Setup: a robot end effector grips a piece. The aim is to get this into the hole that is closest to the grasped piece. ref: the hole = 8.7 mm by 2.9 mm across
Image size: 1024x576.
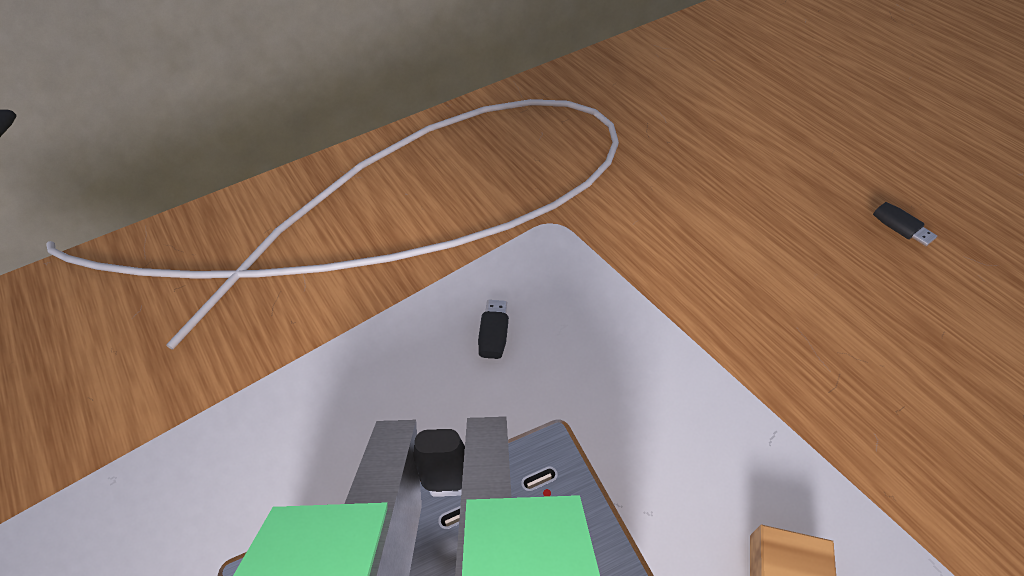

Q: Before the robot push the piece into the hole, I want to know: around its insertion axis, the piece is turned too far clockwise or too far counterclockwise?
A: Too far clockwise
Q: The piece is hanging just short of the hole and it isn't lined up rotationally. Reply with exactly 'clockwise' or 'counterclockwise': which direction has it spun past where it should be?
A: clockwise
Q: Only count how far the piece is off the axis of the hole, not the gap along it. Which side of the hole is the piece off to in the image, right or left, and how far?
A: Left, 1.0 mm
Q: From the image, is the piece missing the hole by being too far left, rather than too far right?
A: Yes
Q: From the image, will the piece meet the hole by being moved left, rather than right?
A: No
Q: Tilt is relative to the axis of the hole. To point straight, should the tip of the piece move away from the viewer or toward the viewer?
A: away
